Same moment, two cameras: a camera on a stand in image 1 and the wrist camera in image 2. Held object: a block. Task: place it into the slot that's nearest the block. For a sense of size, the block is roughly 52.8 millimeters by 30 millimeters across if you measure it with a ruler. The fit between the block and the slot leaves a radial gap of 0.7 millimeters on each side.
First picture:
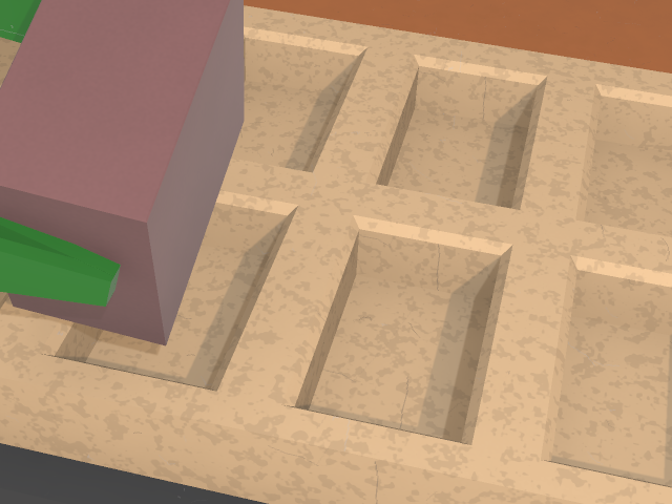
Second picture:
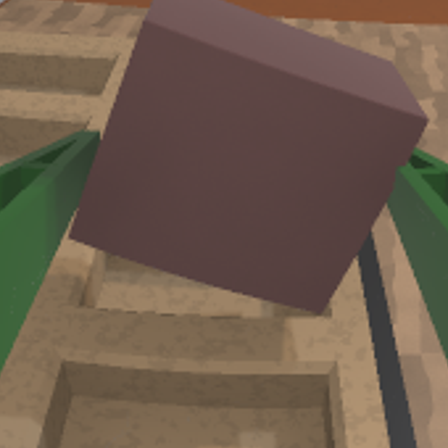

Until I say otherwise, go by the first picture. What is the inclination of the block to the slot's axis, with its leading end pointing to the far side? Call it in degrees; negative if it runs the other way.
21.7

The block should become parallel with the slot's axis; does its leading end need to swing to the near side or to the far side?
near side

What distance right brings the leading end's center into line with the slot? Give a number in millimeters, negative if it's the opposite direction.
8

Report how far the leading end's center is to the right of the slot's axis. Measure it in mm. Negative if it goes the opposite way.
-8

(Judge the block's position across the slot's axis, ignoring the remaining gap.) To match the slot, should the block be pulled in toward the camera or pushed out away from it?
Pulled in

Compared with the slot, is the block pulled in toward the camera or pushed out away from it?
Pushed out

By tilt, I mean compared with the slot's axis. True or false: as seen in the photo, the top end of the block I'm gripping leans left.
True

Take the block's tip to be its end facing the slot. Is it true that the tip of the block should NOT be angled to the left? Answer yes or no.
no

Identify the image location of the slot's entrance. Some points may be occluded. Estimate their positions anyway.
(178, 273)

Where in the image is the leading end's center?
(134, 209)

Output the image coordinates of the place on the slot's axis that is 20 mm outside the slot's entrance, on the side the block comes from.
(174, 196)

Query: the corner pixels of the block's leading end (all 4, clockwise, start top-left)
(105, 86), (244, 121), (166, 346), (13, 307)

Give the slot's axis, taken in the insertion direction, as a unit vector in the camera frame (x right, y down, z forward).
[-0.04, 0.76, 0.65]

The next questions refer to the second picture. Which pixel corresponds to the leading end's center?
(200, 239)

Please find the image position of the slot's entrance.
(203, 262)

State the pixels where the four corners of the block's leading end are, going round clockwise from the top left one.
(96, 164), (306, 233), (321, 314), (67, 238)

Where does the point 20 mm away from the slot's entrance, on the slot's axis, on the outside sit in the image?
(200, 198)

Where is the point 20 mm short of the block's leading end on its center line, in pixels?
(233, 166)

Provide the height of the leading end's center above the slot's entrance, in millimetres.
15

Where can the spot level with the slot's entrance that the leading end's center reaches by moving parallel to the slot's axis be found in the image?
(202, 286)

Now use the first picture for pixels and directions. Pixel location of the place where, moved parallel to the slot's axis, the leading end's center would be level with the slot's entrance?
(139, 267)

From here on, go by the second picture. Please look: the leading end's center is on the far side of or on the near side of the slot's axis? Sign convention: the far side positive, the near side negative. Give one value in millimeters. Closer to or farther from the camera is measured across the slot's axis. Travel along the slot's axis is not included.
-8

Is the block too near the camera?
Yes
